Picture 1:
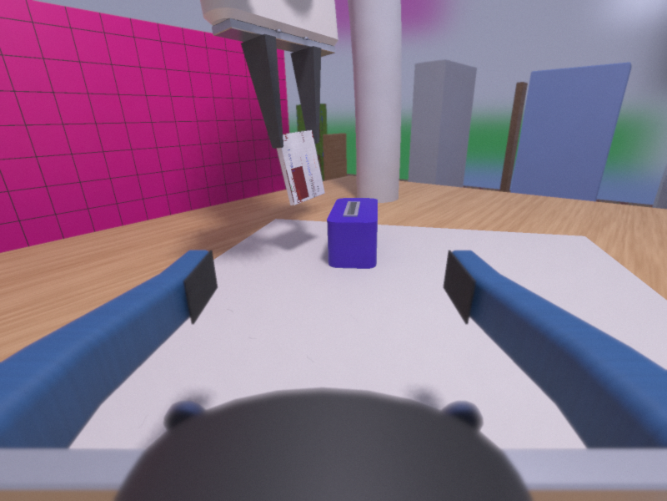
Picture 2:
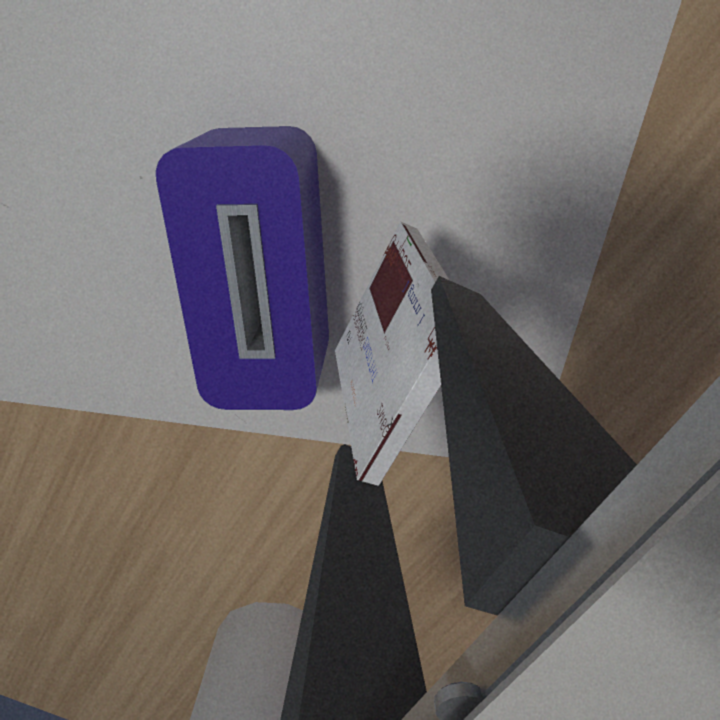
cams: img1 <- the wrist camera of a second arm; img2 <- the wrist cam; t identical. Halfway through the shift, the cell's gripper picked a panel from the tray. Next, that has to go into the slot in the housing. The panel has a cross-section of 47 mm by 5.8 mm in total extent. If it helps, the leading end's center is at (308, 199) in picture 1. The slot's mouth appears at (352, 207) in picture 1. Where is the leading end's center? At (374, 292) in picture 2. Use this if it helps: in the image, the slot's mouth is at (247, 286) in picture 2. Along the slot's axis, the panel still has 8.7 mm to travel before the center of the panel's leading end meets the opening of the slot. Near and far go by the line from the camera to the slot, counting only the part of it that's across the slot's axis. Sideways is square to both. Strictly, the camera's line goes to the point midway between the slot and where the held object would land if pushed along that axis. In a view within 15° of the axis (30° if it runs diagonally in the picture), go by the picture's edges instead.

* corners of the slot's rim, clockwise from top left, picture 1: (350, 202), (357, 202), (354, 214), (346, 214)
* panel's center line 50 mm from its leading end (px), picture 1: (296, 146)
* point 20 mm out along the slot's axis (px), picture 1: (352, 187)
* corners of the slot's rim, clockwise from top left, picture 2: (227, 215), (247, 215), (265, 350), (247, 350)
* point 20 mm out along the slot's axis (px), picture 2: (232, 311)
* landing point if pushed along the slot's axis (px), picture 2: (375, 282)
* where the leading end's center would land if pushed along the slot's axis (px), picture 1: (309, 207)
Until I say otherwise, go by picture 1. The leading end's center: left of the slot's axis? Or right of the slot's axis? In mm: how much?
left, 42.1 mm
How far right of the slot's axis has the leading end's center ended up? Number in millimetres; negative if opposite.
-42.1
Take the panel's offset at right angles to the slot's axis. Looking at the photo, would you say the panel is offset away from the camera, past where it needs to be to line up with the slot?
Yes
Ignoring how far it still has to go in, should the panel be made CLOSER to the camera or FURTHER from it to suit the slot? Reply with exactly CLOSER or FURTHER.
CLOSER
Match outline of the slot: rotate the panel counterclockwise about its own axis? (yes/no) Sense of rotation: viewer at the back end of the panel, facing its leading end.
yes
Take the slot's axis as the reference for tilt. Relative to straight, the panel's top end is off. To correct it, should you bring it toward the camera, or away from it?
toward
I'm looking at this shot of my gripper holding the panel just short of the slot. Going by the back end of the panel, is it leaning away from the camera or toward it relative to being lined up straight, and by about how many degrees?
Away from the camera, 4°
